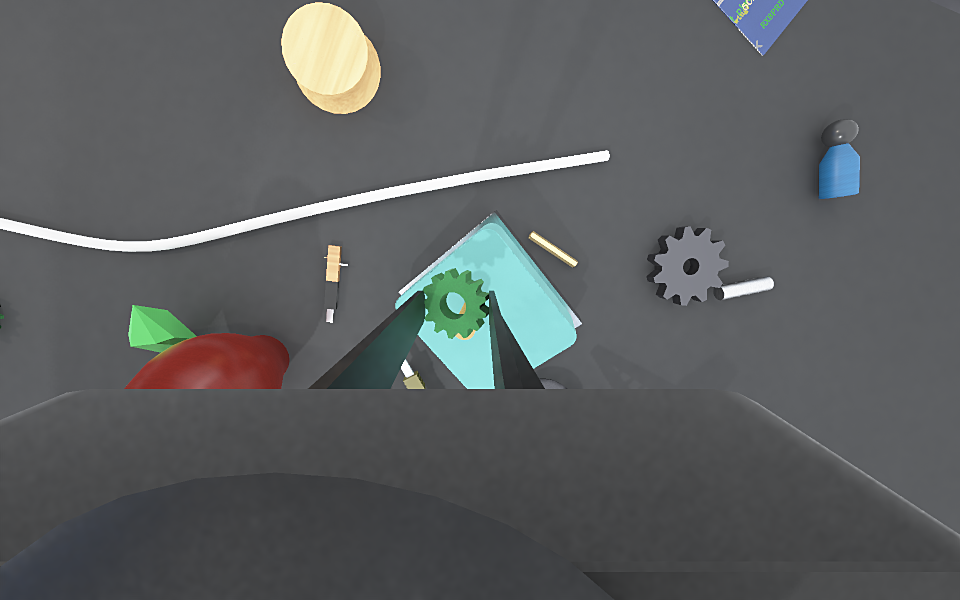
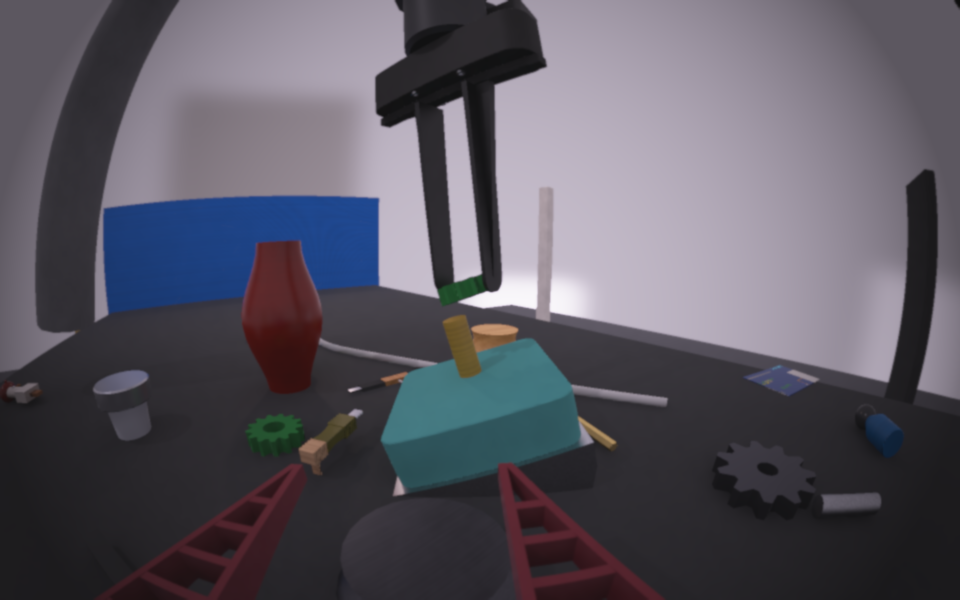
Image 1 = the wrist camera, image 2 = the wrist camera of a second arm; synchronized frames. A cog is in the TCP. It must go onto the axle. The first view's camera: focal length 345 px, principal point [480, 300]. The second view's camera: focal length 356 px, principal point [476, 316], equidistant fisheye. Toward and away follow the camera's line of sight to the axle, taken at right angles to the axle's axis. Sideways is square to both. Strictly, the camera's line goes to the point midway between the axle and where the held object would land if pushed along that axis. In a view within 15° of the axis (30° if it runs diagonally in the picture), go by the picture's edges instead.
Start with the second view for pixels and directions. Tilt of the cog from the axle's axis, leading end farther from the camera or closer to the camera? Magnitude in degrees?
10° closer
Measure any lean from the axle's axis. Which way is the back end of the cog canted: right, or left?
It's canted left.
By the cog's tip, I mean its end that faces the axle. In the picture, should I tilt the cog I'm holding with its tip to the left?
Yes
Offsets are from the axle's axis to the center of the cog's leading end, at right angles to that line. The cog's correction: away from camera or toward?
Toward the camera.
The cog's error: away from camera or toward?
Away from the camera.
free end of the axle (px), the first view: [463, 329]
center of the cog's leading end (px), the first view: [459, 301]
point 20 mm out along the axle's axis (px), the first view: [456, 347]
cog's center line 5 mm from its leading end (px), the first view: [455, 303]
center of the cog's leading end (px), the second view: [470, 296]
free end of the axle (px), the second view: [453, 318]
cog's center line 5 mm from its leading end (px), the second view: [467, 288]
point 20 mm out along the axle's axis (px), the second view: [442, 282]
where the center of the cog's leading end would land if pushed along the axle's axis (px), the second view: [473, 307]
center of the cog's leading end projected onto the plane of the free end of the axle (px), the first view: [461, 296]
